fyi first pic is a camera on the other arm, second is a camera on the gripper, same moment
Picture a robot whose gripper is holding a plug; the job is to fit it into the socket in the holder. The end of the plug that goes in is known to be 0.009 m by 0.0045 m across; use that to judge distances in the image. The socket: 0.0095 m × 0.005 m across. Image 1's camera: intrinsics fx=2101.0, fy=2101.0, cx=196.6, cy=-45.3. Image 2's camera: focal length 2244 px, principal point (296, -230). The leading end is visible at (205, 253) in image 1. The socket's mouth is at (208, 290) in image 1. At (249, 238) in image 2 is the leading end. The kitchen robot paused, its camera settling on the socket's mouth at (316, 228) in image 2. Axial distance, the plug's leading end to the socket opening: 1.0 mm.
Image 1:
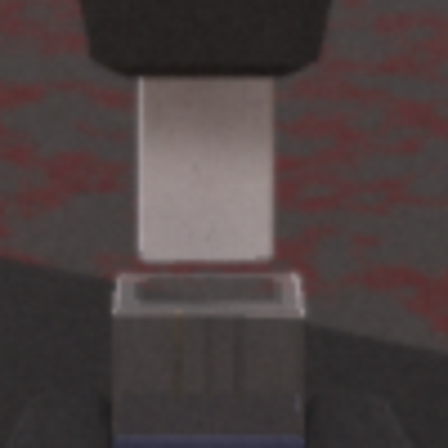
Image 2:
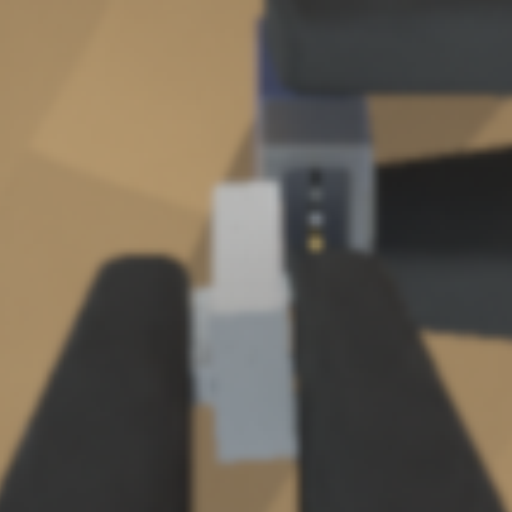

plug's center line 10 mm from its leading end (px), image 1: (205, 112)
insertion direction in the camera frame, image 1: [0.00, 0.99, 0.17]
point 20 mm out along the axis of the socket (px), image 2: (329, 382)
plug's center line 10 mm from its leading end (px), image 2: (250, 311)
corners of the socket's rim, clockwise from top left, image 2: (281, 168), (352, 167), (350, 288), (280, 288)
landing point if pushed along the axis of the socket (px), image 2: (249, 231)
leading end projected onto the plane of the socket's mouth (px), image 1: (205, 268)

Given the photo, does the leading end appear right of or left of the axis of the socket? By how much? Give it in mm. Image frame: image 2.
4.8 mm left
